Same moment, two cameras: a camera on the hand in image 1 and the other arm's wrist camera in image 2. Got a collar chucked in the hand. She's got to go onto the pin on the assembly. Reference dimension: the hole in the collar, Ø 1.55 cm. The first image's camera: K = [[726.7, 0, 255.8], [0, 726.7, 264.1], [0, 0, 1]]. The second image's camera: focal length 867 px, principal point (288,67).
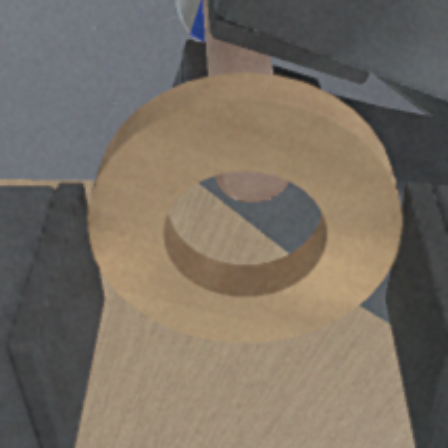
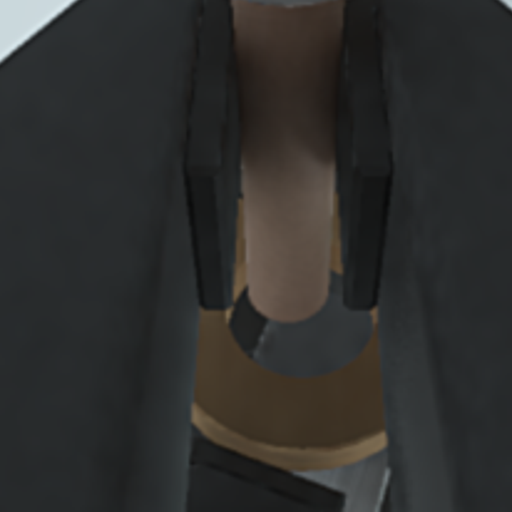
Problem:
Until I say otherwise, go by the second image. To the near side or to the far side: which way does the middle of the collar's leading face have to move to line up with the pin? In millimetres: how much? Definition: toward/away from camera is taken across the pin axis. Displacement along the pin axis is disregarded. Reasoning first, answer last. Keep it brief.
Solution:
The second image: leading end at (301,304), pin at (288,290)
The first image: leading end at (245,207), pin at (254,177)
Let g be the gap along the axis, d the offset away from the second image's camera, and s the offset to the right in the second image
s ≈ 1.4 mm
In the second image it looks 1.3 mm out along the axis: 0.56 g - 0.83 d + 0.01 s = 1.3
In the first image it looks -1.3 mm across the axis (right is positive): -0.9 d - 0.44 s = -1.3
Solving: g = 3.4 mm, d = 0.8 mm
Answer: near side, 0.8 mm

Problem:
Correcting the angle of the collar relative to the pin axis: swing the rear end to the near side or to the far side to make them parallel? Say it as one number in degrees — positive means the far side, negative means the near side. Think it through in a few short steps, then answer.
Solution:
Leading end at (301,304)
10 mm back along its center line: (300,348)
If it were straight, that would be at (300,355)
The difference has a component of 6.7 px to the far side
At about 8.28 px/mm, that's 6.7 / 8.28 = 0.8 mm
Its rear end leans asin(0.8 / 10) = 5° that way, so its leading end points to the near side
Answer: -5

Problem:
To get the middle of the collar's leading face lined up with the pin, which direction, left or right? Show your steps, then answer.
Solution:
Leading end at (301,304), pin at (288,290)
Gap along the axis ≈ 3.5 mm
Pushed straight on, it lands at (302,284)
Its miss has a component of 13.8 px right
Scale that way ≈ 10.11 px/mm
Offset = 13.8 / 10.11 = 1.4 mm
Answer: left
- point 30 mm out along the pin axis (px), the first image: (289,427)
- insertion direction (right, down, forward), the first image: [-0.09, -0.69, 0.72]
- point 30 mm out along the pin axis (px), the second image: (288,432)
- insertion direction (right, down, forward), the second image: [0.00, -0.75, -0.67]
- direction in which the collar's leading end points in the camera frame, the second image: [0.00, -0.69, -0.72]
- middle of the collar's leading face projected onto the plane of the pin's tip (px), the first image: (242,185)

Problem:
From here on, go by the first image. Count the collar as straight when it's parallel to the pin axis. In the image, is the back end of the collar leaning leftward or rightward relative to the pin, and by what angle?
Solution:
Leftward, 4°

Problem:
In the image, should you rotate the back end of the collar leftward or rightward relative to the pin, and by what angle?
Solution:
Rightward, 4°
